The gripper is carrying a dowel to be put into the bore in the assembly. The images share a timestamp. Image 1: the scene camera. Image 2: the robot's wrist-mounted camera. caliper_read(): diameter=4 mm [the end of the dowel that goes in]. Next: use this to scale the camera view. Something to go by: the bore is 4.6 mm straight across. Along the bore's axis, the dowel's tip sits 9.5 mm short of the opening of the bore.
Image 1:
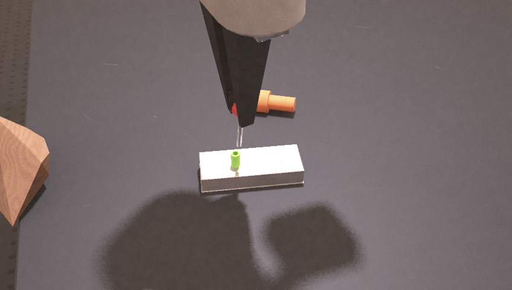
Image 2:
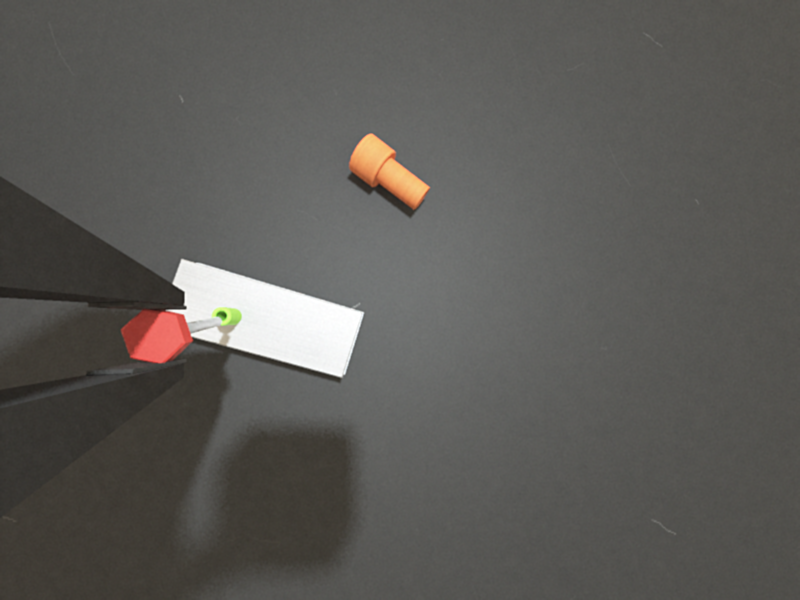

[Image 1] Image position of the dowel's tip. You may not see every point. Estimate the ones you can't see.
[238, 145]
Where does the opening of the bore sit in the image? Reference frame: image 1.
[235, 153]
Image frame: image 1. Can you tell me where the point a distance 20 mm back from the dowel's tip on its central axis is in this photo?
[240, 129]
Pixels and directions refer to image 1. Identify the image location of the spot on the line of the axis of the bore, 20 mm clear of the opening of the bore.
[235, 135]
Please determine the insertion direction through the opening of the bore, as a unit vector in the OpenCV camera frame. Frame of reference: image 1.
[-0.01, 0.73, 0.68]
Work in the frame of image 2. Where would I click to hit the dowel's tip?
[217, 321]
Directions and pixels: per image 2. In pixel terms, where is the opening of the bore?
[220, 316]
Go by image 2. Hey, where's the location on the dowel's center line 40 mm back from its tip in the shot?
[162, 334]
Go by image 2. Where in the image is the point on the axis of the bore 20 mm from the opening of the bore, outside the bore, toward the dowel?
[198, 315]
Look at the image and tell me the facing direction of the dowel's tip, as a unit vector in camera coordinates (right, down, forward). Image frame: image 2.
[-0.18, -0.03, 0.98]
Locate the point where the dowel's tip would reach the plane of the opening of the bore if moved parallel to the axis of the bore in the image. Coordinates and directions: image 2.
[226, 321]
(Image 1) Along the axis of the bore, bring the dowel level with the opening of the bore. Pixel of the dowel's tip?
[239, 154]
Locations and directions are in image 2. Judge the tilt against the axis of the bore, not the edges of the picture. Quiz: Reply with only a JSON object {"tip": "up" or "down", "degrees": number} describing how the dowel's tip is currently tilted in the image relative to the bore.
{"tip": "up", "degrees": 5}
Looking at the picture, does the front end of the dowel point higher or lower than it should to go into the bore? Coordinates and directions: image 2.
higher
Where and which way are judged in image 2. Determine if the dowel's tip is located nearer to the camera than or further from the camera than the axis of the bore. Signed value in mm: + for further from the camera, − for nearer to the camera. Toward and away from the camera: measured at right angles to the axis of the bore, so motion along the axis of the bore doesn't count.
-2
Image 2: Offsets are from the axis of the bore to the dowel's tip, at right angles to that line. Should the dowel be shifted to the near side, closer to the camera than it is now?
No
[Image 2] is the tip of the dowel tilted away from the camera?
yes
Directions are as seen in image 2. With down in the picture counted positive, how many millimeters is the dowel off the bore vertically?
2 mm
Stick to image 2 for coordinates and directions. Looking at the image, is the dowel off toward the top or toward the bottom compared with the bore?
It's off toward the bottom of the image.
